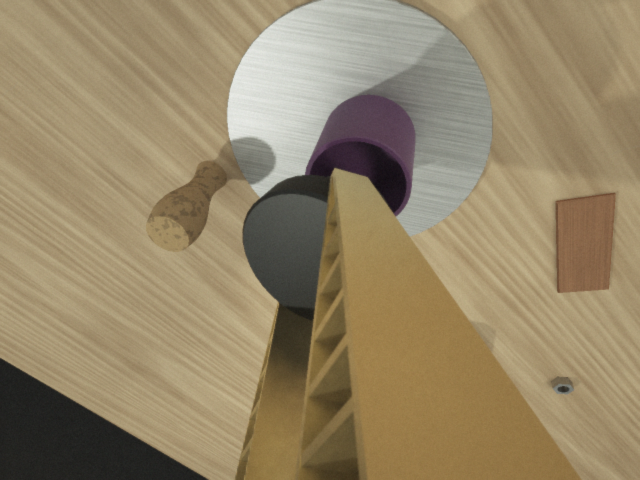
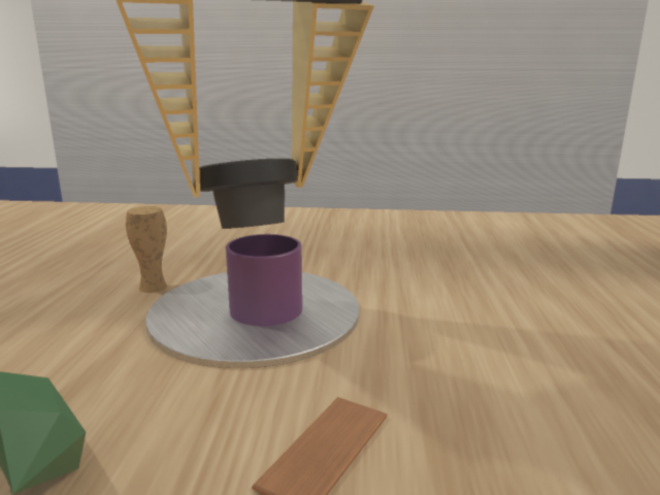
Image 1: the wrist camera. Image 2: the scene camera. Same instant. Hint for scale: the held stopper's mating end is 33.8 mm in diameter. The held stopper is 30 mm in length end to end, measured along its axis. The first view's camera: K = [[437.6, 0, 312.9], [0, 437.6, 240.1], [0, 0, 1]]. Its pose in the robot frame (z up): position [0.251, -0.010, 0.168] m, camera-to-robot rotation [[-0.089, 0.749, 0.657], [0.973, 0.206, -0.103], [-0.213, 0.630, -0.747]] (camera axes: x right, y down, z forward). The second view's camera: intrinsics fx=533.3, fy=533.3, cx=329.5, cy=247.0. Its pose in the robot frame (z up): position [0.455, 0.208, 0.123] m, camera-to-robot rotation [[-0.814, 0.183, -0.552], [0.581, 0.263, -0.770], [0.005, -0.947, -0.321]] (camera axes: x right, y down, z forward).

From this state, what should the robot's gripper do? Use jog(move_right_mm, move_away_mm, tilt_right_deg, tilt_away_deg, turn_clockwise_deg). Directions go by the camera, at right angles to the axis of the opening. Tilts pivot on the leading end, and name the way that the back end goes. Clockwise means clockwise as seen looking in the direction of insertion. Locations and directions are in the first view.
jog(0.1, -5.1, 14, 2, 0)
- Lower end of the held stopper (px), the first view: (348, 215)
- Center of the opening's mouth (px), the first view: (356, 186)
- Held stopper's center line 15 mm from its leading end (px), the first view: (330, 238)
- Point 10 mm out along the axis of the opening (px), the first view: (352, 202)
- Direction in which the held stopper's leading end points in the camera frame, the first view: [0.44, -0.52, 0.73]
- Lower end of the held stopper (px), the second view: (253, 225)
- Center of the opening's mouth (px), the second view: (263, 244)
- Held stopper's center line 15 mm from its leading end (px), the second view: (249, 194)
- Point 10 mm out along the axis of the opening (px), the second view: (263, 225)
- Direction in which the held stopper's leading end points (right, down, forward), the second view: [0.10, 0.99, 0.09]
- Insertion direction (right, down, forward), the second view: [0.00, 0.95, 0.32]
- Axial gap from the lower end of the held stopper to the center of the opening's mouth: 10.7 mm
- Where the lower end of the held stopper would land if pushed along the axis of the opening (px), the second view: (254, 246)
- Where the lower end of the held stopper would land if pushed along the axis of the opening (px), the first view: (353, 197)
